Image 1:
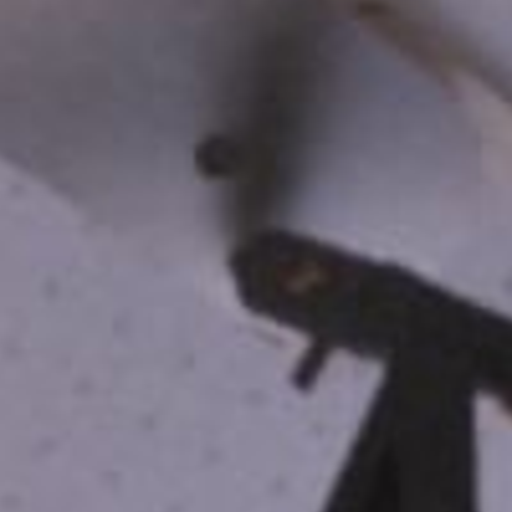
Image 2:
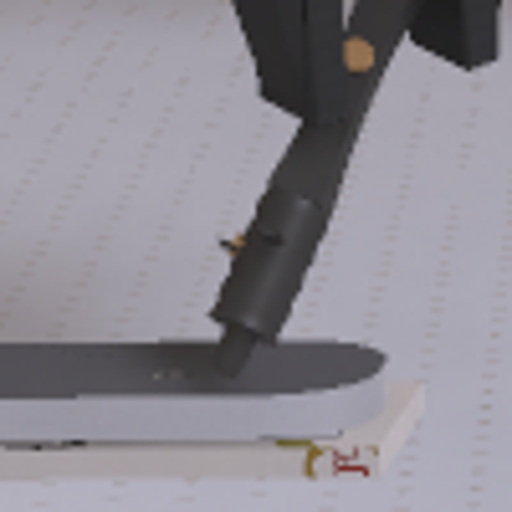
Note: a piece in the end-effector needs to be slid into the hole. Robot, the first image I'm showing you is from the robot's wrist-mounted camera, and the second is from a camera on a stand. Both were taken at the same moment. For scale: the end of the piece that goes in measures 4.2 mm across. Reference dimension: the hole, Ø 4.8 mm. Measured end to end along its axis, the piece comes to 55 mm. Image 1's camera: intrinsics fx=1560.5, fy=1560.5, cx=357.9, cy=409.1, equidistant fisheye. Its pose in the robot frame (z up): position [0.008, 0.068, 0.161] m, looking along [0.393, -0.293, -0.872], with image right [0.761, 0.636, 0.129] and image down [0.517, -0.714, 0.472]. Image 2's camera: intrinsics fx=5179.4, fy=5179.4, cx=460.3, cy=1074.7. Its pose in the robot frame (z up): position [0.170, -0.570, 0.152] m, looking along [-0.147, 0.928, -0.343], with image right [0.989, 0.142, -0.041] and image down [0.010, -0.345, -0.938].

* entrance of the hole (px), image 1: (218, 156)
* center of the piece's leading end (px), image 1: (237, 260)
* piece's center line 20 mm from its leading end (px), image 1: (373, 310)
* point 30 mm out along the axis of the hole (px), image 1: (236, 280)
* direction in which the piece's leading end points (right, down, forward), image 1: [-0.66, -0.29, 0.69]
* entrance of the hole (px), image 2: (172, 374)
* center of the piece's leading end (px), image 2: (223, 373)
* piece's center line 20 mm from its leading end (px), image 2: (290, 221)
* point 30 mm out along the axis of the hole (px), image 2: (157, 125)
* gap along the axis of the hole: 1.5 mm
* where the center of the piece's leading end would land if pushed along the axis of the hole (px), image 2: (224, 386)
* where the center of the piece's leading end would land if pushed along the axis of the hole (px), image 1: (236, 254)
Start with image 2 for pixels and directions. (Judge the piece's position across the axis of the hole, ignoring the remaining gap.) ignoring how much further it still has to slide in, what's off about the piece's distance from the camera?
it's too close
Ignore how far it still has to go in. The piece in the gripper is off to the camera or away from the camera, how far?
To the camera, 8.4 mm.
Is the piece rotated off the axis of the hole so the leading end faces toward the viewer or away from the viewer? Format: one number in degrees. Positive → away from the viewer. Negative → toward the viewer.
-22
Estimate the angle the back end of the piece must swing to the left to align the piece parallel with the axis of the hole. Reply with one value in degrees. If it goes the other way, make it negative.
27
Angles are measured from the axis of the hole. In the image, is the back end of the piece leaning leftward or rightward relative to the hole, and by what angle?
Rightward, 27°
